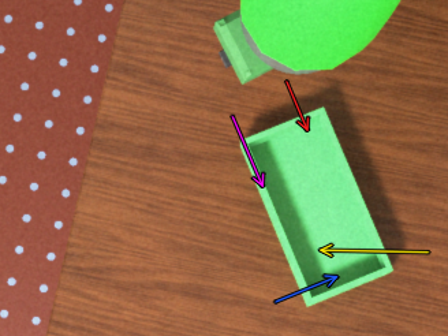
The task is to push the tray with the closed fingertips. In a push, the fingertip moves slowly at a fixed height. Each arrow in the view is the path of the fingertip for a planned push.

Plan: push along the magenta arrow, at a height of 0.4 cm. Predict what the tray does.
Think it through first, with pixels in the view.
The push goes from (232, 116) to (262, 185).
In the view, it goes mostly down.
The center of mass is at (315, 208).
The push's line passes left of the center of mass.
Pushing down, left of the center of mass, turns it counterclockwise.
Answer: It slides, and turns counterclockwise by about 15° (seen from above).
